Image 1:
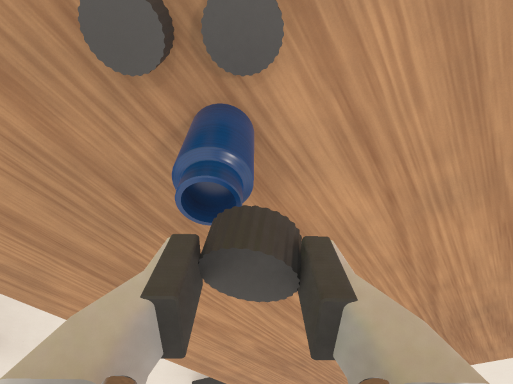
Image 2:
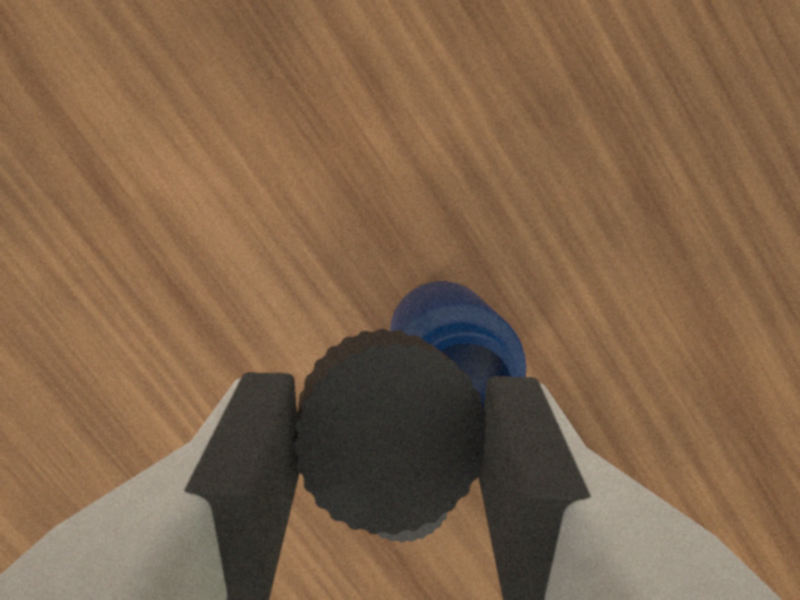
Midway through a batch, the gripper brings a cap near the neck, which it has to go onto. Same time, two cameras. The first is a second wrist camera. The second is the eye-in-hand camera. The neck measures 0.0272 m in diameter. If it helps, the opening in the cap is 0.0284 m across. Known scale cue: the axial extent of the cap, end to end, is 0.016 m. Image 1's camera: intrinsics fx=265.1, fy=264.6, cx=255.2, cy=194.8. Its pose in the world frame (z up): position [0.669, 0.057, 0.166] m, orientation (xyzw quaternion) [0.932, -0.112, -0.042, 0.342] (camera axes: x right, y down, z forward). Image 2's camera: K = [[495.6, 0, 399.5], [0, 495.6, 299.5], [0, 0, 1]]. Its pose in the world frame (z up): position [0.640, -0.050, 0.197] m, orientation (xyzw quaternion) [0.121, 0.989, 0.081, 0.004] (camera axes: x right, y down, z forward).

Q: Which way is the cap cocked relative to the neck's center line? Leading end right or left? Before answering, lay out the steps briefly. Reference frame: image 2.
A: Leading end at (381, 410)
10 mm back along its center line: (389, 427)
If it were straight, that would be at (380, 431)
The difference has a component of 9.2 px right
At about 5.55 px/mm, that's 9.2 / 5.55 = 1.7 mm
Its tail end leans asin(1.7 / 10) = 10° that way, so its leading end points left
Answer: Left
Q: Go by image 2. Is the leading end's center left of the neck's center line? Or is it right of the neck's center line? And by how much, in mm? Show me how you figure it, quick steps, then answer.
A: Leading end at (381, 410), neck at (465, 389)
Gap along the axis ≈ 16.2 mm
Pushed straight on, it lands at (383, 383)
Its miss has a component of 79.3 px left
Scale that way ≈ 4.3 px/mm
Offset = 79.3 / 4.3 = 18.4 mm
Answer: 18.4 mm left
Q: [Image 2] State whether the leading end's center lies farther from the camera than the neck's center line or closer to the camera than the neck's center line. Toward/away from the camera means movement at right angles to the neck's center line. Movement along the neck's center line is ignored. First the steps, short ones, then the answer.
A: Image 2: leading end at (381, 410), neck at (465, 389)
Image 1: leading end at (255, 236), neck at (208, 203)
Let g be the gap along the axis, d the offset away from image 2's camera, and s the offset to the right in image 2
s ≈ -18.5 mm
In image 2 it looks -2.4 mm out along the axis: 0.36 g + 0.91 d + 0.2 s = -2.4
In image 1 it looks 8.6 mm out along the axis: 0.68 g - 0.66 d + 0.31 s = 8.6
Solving: g = 16.2 mm, d = -5.0 mm
Answer: Closer
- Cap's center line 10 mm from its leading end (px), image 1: (251, 260)
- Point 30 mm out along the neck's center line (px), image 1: (195, 266)
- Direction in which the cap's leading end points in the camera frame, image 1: [0.16, -0.69, 0.71]
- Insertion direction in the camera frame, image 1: [0.00, -0.65, 0.76]
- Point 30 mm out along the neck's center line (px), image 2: (489, 448)
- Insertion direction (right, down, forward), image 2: [-0.01, -0.16, 0.99]
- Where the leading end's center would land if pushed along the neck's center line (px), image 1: (255, 206)
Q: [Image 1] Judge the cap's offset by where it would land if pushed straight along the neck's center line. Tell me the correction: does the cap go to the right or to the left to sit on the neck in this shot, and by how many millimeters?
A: To the left, 19.1 millimeters
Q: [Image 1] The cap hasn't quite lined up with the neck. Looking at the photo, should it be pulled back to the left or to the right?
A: It should be pulled back to the left.
